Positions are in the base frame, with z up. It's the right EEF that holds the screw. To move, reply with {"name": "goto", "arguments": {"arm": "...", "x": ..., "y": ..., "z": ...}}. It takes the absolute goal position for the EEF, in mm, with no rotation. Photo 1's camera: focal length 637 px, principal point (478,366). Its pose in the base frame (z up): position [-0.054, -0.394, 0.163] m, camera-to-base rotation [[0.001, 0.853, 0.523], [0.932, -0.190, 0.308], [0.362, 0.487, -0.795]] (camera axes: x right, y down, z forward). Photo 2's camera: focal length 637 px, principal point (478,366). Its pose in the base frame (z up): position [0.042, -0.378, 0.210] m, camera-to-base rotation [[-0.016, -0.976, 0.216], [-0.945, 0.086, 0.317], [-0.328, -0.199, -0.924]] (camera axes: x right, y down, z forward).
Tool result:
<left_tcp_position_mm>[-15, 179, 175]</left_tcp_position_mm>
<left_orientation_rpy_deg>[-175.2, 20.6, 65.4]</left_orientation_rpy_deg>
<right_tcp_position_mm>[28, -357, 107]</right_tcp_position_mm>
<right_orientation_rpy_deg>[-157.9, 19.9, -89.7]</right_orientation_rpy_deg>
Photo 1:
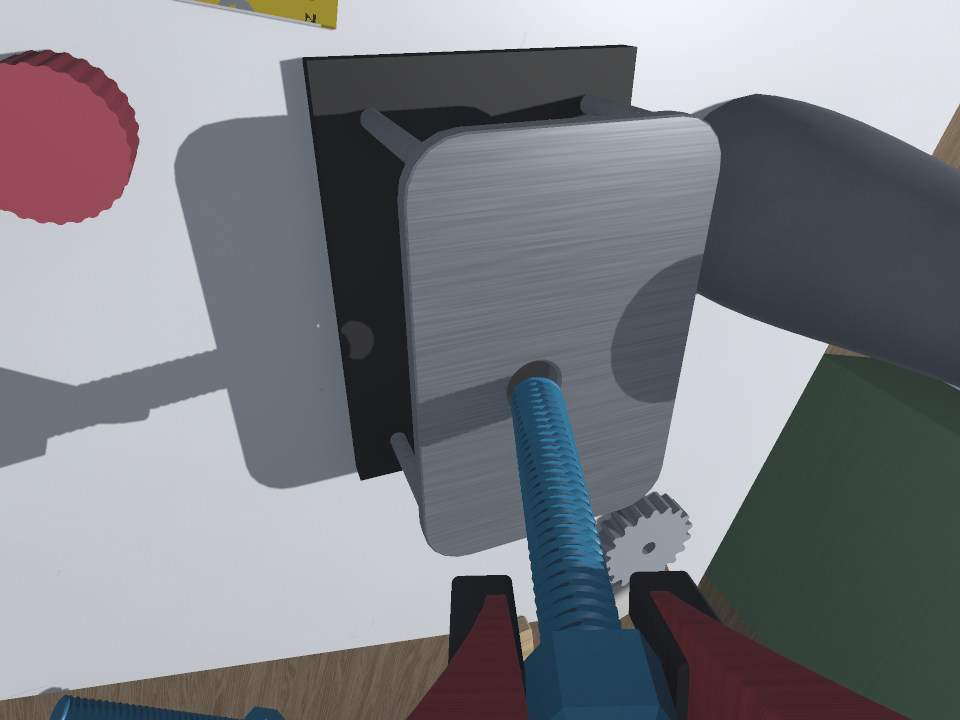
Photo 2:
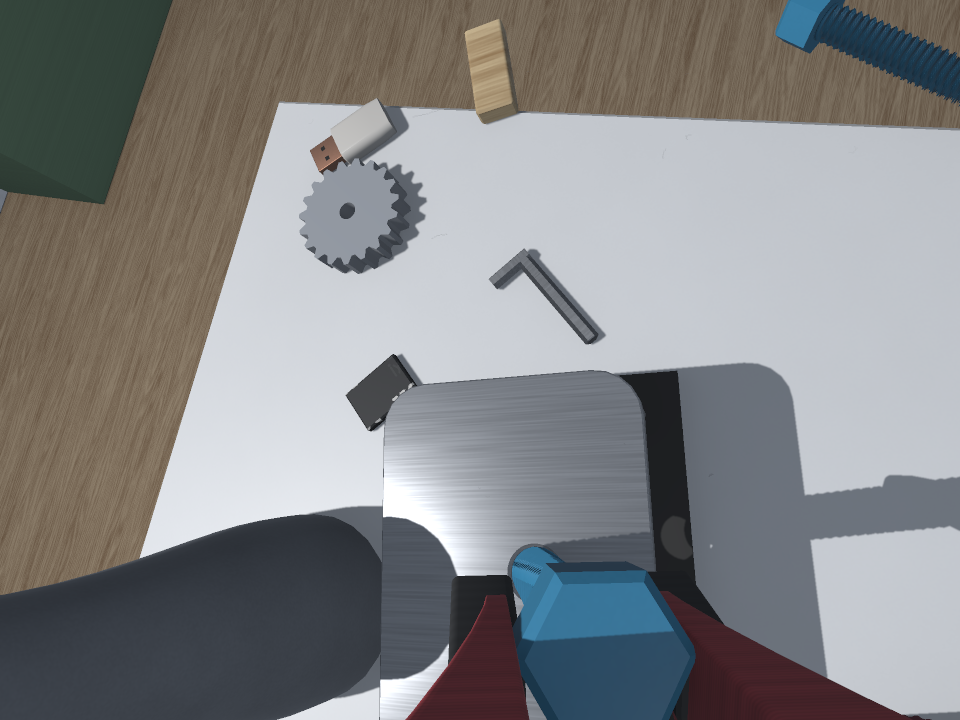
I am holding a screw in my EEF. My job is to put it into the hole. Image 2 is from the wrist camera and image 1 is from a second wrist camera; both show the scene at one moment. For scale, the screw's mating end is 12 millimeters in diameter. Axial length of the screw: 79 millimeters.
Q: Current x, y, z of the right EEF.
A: [28, -357, 107]
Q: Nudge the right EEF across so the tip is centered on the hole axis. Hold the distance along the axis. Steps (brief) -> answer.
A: Now at [28, -357, 107]
Move by [-1, 1, 0]
x: 28 - 1 = 27
y: -357 + 1 = -356
z: 107 + 0 = 107
So: {"name": "goto", "arguments": {"arm": "right", "x": 27, "y": -356, "z": 107}}
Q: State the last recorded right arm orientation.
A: [-157.9, 19.9, -89.7]
